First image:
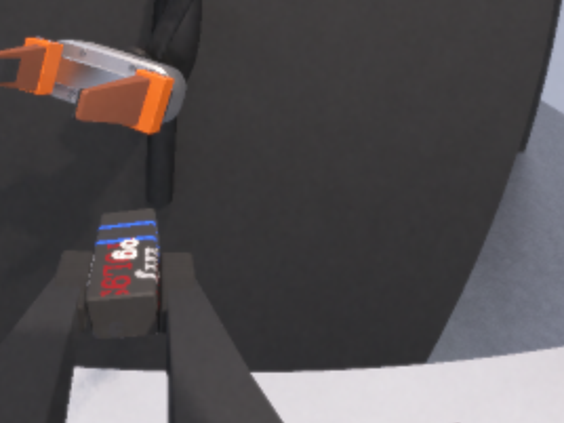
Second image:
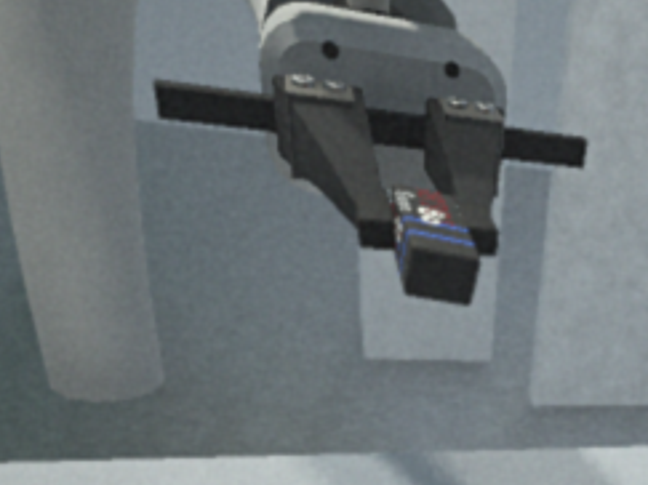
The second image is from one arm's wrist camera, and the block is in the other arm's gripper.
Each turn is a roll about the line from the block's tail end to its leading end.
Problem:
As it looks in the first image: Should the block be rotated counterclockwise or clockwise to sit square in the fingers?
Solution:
Clockwise
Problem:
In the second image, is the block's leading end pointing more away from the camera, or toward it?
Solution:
Toward
